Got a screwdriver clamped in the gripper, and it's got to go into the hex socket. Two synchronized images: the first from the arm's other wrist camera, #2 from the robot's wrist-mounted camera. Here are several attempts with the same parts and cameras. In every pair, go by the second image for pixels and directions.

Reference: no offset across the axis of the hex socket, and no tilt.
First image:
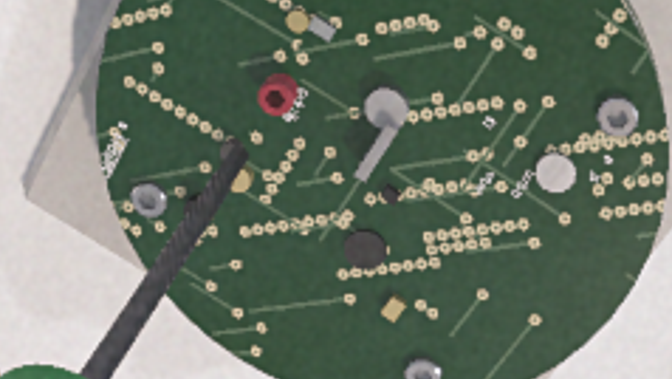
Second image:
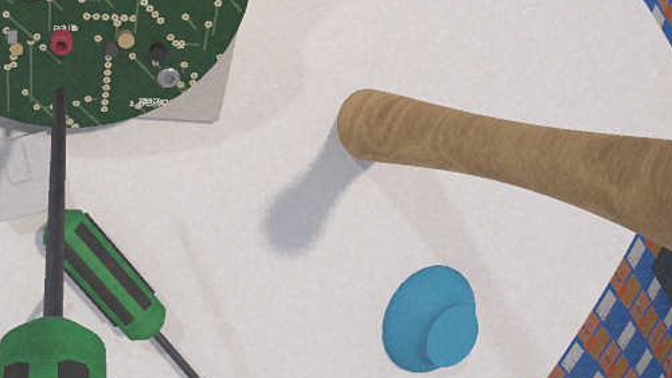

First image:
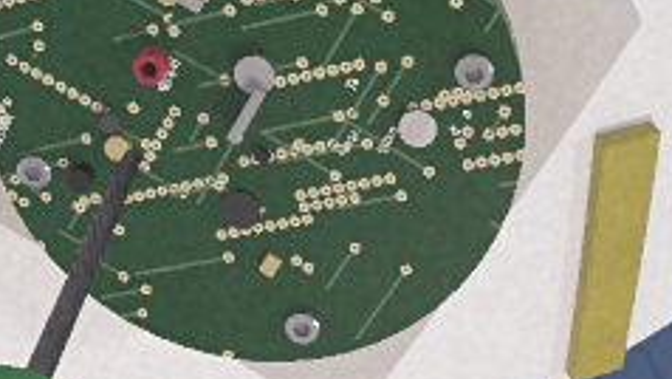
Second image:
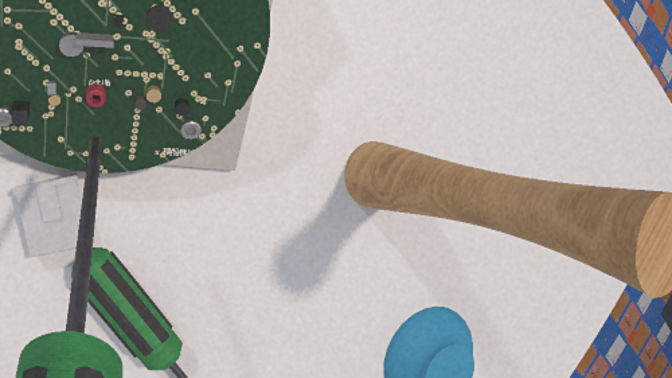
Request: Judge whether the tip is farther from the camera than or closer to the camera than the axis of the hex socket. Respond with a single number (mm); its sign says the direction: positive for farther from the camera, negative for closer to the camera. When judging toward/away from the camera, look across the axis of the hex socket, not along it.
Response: -6
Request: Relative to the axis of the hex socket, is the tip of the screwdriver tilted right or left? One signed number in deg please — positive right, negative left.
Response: 2
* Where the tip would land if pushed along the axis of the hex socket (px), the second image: (96, 82)

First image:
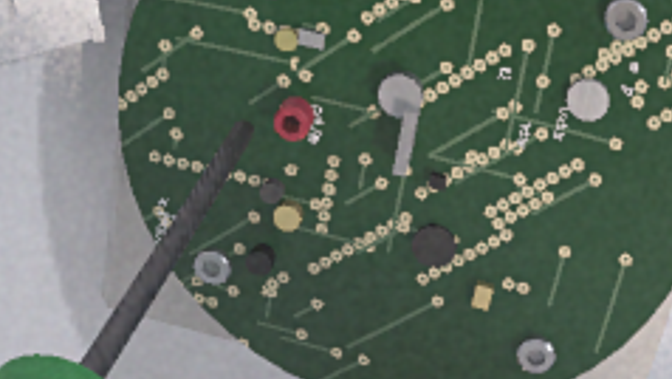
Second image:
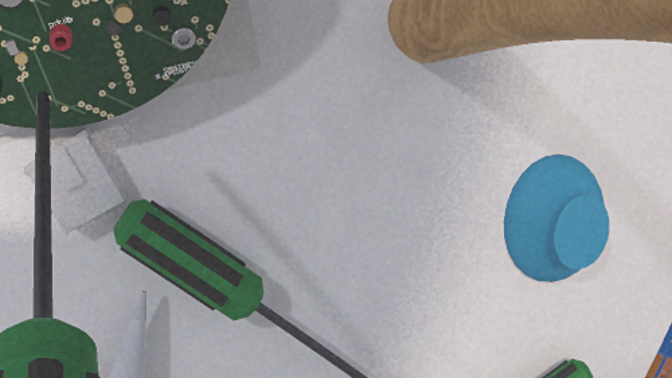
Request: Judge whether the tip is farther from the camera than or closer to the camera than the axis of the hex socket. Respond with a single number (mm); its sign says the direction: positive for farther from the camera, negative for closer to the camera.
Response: 6
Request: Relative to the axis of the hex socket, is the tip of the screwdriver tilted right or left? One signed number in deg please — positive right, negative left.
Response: -2
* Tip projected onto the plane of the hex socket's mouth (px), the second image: (45, 59)

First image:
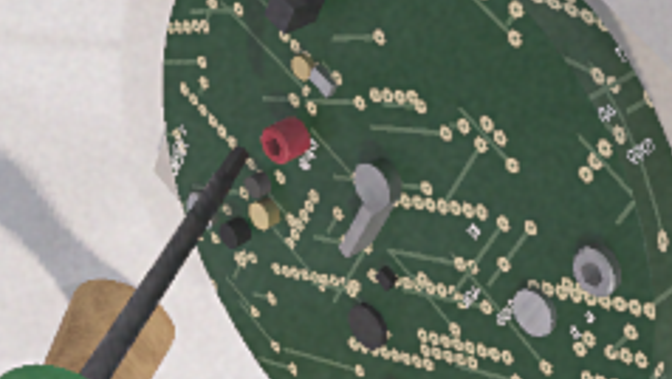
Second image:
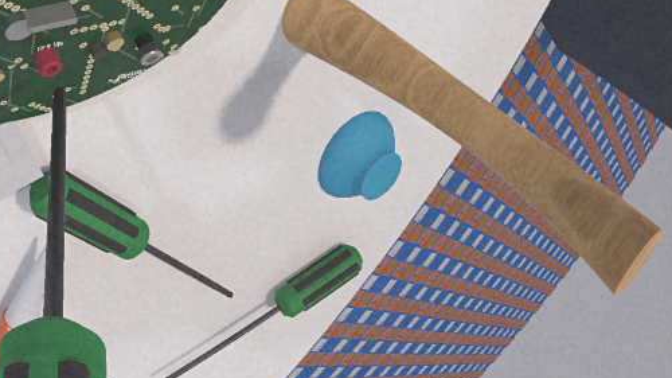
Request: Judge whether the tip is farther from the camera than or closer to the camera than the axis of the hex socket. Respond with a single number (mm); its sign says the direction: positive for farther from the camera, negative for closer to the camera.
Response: 1
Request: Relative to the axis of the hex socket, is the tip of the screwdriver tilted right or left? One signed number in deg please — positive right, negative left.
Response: 12
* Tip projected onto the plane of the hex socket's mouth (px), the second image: (52, 73)
